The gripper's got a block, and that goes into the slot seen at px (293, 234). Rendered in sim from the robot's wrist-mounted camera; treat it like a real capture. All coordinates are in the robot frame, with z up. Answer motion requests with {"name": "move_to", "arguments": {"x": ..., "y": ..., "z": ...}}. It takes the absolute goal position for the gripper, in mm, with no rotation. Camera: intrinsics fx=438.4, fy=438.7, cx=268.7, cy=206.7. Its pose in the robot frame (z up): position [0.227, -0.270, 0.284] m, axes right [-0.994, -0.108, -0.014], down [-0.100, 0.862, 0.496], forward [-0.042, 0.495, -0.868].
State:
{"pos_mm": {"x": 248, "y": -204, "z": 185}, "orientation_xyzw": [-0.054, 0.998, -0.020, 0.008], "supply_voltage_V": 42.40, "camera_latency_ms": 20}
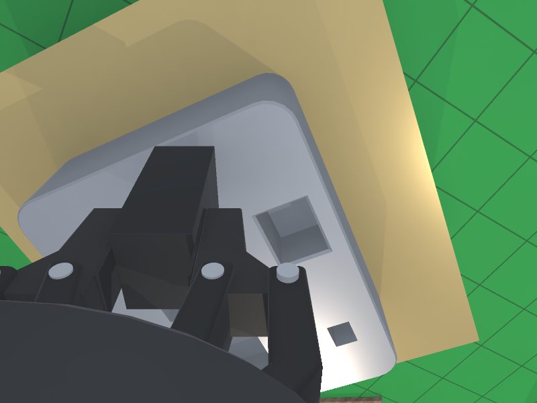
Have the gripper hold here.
{"name": "move_to", "arguments": {"x": 248, "y": -204, "z": 185}}
